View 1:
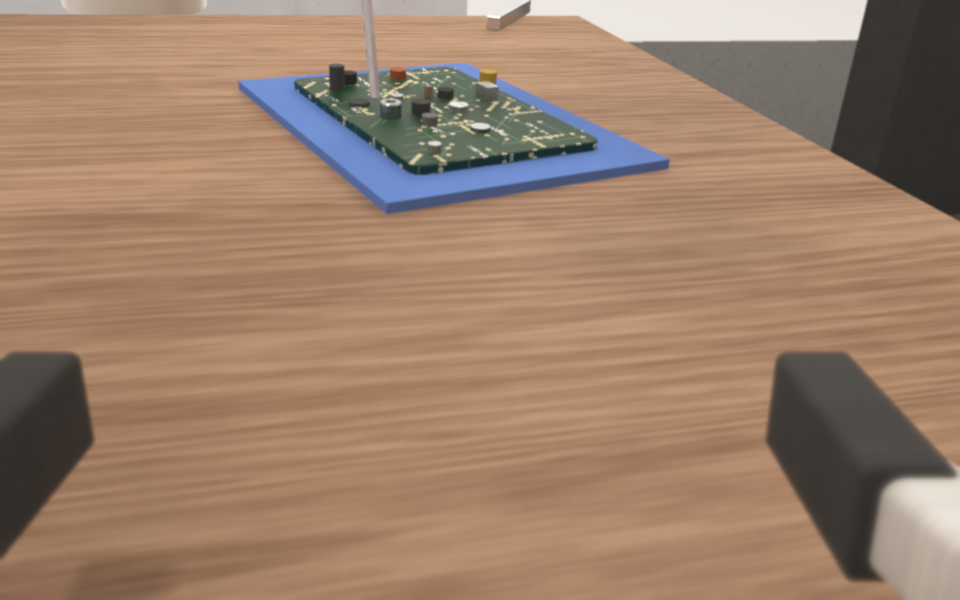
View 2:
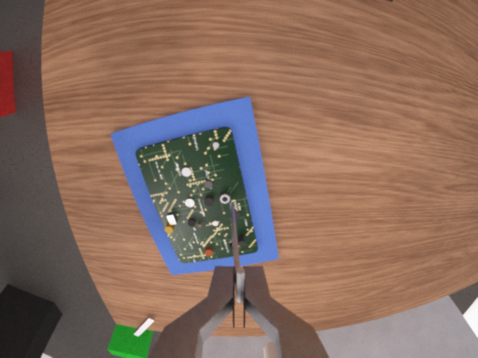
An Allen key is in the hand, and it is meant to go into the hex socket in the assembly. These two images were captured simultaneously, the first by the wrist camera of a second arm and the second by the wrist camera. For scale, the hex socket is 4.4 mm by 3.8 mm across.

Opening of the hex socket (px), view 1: [390, 101]
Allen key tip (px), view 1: [375, 98]
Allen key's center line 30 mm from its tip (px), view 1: [367, 6]
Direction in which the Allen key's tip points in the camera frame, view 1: [0.05, 0.95, 0.32]
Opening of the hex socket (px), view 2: [224, 199]
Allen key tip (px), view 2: [231, 203]
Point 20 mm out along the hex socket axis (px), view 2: [224, 214]
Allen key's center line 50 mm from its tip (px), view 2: [236, 261]
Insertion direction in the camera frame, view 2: [-0.03, -0.40, 0.92]
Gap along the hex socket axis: 0.4 mm
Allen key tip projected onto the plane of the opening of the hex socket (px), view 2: [231, 203]
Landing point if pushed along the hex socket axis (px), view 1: [375, 99]
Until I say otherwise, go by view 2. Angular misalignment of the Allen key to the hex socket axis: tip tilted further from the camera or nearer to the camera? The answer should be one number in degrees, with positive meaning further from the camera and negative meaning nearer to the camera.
-10
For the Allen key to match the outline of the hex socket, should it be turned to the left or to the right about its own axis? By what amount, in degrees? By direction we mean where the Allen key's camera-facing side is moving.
Can't tell exactly from this view: somewhere between 55 degrees left and 4 degrees left. A closer look or another angle would help.
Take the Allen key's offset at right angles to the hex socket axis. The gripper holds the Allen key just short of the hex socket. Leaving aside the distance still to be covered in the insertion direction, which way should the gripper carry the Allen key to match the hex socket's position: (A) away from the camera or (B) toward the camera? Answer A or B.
B
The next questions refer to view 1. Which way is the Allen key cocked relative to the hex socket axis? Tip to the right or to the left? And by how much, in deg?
Right, 5 degrees
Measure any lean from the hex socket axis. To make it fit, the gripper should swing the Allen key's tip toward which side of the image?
Left
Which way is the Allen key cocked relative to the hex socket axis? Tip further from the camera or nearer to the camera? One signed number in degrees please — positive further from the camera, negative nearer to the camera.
-10
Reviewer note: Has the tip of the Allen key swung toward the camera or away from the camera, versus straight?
The tip has swung 10° toward the camera.
